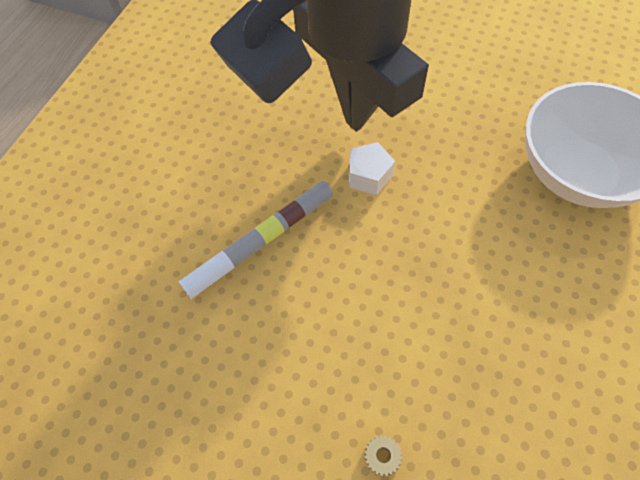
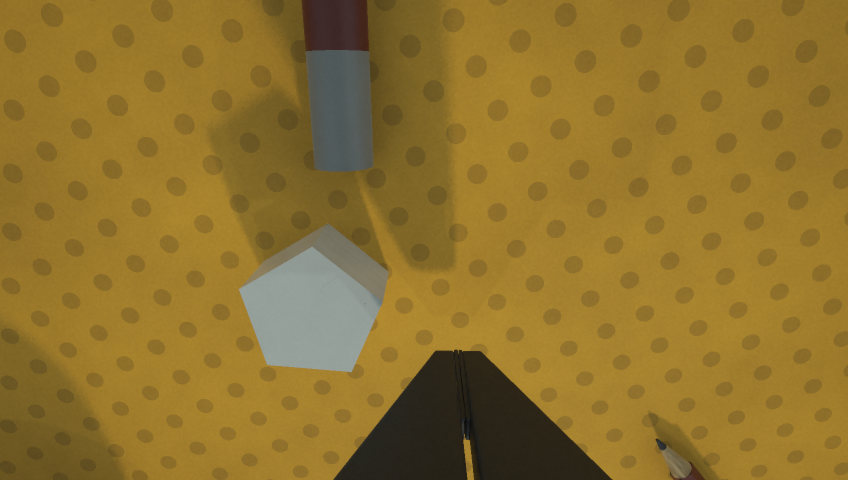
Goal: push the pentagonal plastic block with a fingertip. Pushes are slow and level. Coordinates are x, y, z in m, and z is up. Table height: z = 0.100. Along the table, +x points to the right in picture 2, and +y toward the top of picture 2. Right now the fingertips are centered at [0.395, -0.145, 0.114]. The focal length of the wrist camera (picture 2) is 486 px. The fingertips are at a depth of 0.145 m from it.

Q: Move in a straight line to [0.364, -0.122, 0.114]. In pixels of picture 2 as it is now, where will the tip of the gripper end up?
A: [347, 286]

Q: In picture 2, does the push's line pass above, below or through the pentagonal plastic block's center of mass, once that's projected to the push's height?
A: Above it

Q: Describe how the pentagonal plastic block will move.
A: It slides, and turns counterclockwise by about 30° (seen from above).

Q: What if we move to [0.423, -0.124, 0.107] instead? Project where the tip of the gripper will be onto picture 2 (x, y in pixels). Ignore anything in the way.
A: [549, 284]

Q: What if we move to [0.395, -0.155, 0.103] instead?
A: [455, 366]

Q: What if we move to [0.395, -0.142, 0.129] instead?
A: [459, 381]
